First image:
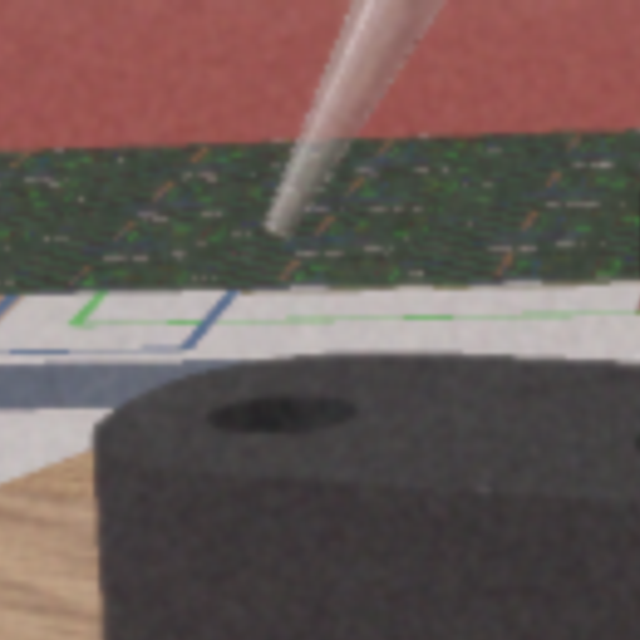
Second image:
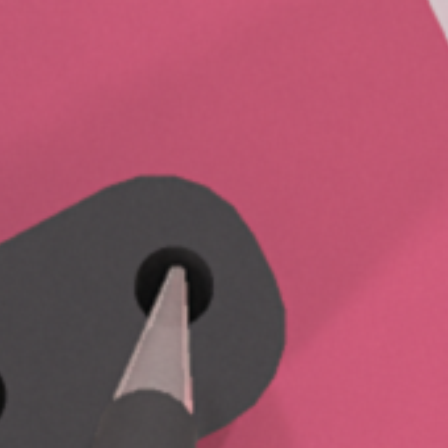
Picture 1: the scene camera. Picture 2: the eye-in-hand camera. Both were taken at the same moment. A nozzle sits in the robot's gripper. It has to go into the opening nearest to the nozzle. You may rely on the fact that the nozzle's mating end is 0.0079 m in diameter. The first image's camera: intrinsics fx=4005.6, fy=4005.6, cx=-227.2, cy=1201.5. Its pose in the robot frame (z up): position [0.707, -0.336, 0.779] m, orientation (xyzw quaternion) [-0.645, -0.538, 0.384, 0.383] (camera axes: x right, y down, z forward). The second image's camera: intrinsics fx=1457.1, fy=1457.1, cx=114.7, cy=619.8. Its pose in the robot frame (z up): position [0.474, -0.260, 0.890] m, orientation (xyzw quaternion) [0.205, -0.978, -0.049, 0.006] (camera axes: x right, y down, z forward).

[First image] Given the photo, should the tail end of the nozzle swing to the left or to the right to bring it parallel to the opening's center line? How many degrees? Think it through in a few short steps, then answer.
Leading end at (275, 232)
10 mm back along its center line: (359, 73)
If it were straight, that would be at (270, 55)
The difference has a component of 89.0 px to the right
At about 17.7 px/mm, that's 89.0 / 17.7 = 5.0 mm
Its tail end leans asin(5.0 / 10) = 30° that way, so its leading end points to the left
Answer: left, 30°
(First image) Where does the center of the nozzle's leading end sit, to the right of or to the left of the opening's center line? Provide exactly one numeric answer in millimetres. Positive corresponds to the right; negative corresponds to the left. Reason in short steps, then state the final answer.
Leading end at (275, 232), opening at (281, 414)
Gap along the axis ≈ 10.6 mm
Pushed straight in, it lands at (281, 414)
Its miss has a component of 0.2 px to the left
Scale that way ≈ 17.12 px/mm
Offset = 0.2 / 17.12 = 0.0 mm
Answer: 0.0
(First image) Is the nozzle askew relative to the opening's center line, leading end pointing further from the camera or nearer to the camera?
nearer
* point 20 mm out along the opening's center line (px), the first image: (270, 67)
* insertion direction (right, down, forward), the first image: [0.08, 0.91, 0.41]
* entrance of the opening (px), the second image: (174, 286)
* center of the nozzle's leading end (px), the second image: (177, 273)
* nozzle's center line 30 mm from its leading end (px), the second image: (149, 422)
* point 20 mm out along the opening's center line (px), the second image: (180, 260)
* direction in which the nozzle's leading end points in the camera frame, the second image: [0.11, -0.63, 0.77]
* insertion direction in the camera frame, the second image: [0.01, -0.10, 1.00]
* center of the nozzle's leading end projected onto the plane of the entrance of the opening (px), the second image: (174, 286)
